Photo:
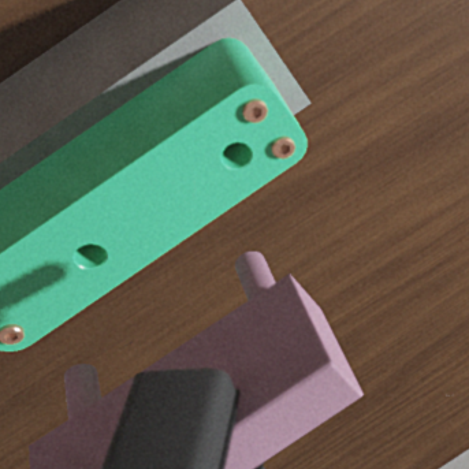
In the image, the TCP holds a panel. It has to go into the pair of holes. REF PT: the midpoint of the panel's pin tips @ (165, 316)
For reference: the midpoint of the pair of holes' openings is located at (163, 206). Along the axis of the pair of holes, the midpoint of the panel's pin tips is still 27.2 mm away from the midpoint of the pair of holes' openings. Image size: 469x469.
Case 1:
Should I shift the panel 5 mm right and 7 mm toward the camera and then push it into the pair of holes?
Yes. It's already straight, so go ahead.

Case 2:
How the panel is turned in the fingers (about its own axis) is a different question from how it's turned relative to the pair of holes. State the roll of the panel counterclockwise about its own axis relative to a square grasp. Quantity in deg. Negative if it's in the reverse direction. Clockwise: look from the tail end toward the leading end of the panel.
20
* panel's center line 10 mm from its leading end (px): (174, 353)
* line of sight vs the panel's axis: 43°
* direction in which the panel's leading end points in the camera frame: [-0.42, -0.60, 0.68]
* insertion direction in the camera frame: [-0.40, -0.59, 0.70]
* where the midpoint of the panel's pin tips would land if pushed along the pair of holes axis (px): (147, 236)
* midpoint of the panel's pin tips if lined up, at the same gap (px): (184, 284)
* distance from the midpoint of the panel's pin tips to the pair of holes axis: 8 mm
